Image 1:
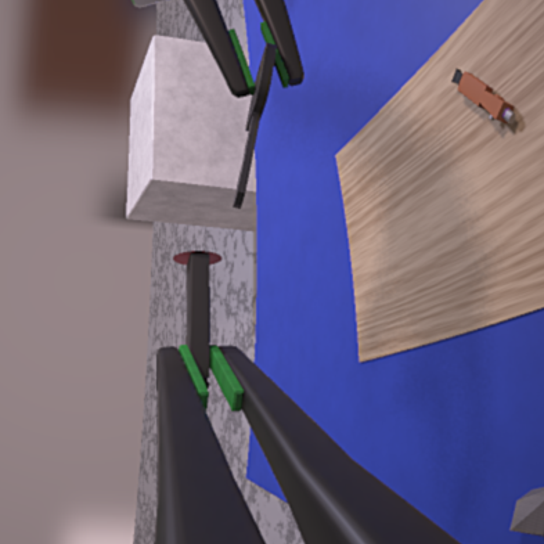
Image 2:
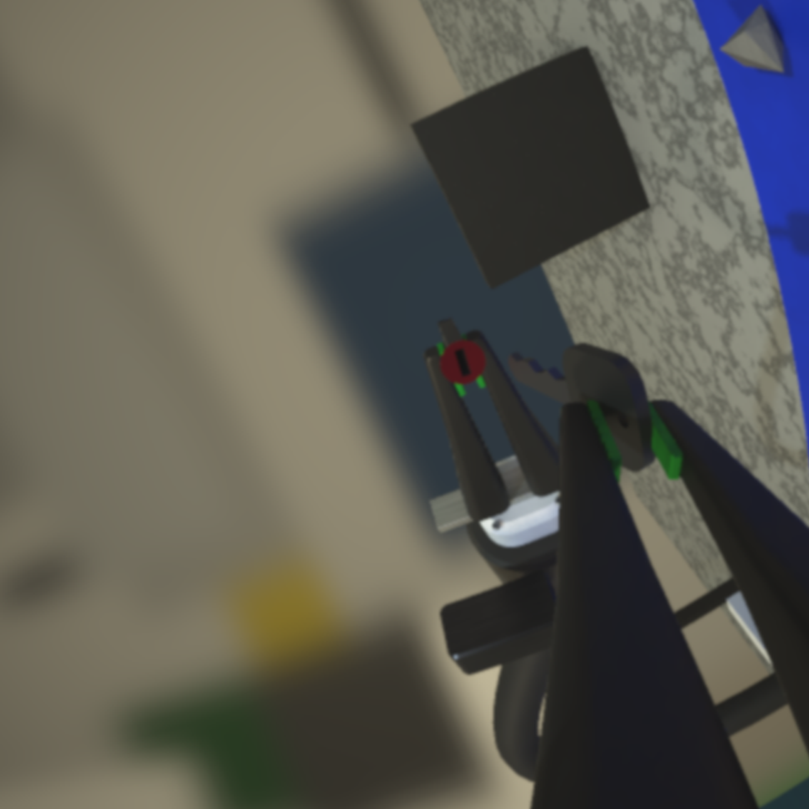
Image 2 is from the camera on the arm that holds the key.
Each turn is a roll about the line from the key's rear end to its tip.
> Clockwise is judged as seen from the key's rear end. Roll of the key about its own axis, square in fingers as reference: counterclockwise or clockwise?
counterclockwise

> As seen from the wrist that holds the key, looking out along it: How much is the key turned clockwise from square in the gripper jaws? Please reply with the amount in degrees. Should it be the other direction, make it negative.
-16

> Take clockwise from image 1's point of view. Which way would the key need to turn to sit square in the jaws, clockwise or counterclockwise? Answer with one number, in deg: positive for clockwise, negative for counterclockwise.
-16
